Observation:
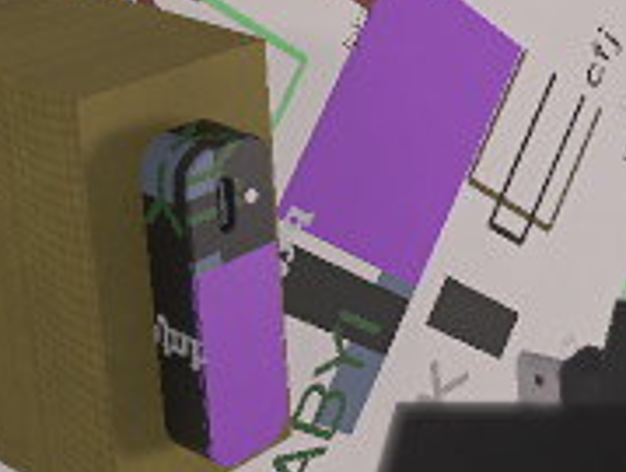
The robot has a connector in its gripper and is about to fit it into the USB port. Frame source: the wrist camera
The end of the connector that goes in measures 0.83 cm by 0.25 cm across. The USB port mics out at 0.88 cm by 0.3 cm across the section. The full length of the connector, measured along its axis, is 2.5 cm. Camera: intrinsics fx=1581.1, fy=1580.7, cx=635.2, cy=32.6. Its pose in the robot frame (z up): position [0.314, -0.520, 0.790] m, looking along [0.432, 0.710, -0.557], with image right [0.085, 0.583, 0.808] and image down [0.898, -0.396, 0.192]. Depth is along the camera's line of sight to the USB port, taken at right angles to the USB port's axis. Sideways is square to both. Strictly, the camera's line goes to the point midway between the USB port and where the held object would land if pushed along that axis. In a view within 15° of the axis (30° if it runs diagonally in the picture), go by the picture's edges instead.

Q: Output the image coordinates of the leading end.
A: (522, 383)

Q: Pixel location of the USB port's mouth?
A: (226, 205)

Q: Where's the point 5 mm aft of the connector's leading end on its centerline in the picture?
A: (558, 393)

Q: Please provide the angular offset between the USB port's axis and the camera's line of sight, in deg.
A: 44

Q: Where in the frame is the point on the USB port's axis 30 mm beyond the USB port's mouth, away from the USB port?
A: (373, 261)

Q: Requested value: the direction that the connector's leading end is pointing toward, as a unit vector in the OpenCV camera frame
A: [-0.87, -0.11, 0.48]

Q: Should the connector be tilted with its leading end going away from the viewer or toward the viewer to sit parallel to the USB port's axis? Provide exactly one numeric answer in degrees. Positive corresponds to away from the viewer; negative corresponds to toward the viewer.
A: 4

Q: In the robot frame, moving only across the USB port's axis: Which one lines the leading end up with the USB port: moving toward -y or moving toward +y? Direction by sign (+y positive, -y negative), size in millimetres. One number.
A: 13.5

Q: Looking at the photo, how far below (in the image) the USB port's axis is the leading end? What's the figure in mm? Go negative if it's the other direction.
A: 7.2

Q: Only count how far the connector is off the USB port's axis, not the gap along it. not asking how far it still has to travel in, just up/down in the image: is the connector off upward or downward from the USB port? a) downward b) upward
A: a

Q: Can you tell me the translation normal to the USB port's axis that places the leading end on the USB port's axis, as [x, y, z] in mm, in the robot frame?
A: [3.5, 13.5, 0.0]

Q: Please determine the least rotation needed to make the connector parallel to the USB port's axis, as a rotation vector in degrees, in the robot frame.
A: [7, 2, 0]

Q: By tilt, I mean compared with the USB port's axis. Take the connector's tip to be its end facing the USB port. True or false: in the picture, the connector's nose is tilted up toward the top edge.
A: False

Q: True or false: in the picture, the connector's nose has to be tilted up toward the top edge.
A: True

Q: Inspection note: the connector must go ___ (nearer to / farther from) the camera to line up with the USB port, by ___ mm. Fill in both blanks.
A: Farther from, 11.9 mm

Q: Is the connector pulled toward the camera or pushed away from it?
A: pulled

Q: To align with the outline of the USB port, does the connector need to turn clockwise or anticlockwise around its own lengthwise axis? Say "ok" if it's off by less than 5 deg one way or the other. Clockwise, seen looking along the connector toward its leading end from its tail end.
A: ok

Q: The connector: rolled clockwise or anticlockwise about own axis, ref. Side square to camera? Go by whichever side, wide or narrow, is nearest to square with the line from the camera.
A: anticlockwise

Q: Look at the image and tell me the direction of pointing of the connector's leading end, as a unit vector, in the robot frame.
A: [0.03, -0.12, -0.99]

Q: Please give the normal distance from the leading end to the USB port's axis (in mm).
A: 13.9
